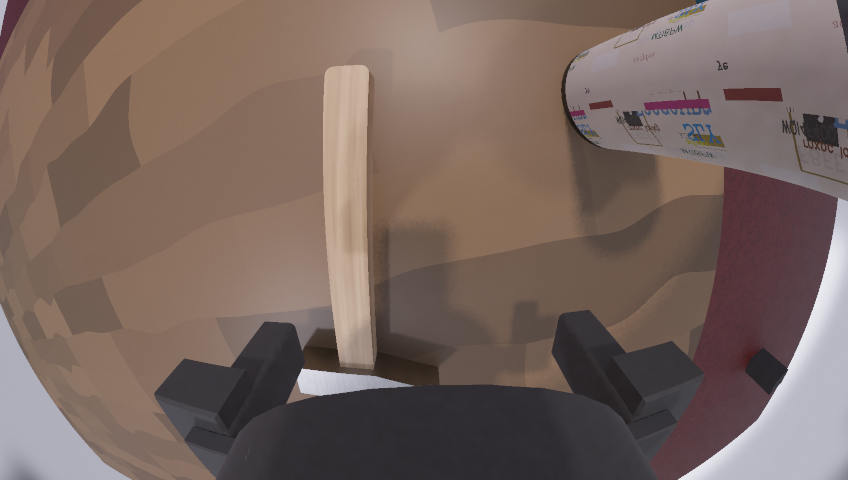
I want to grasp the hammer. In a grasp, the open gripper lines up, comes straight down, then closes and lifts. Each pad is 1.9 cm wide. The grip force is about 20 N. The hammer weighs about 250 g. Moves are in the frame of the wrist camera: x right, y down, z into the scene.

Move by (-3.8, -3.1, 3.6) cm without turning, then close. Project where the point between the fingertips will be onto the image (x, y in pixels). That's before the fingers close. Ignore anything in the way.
(344, 251)

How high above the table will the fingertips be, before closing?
1.3 cm

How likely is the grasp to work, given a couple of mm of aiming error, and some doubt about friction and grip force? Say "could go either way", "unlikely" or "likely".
could go either way

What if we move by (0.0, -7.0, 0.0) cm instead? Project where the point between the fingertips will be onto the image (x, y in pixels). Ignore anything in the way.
(427, 140)

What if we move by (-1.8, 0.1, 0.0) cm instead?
(375, 346)

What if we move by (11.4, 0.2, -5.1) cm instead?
(765, 355)

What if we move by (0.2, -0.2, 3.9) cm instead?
(431, 314)

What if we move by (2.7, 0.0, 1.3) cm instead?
(496, 332)

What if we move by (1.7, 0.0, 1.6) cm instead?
(469, 331)

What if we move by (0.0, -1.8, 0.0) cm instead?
(428, 294)

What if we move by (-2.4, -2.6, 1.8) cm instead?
(367, 267)
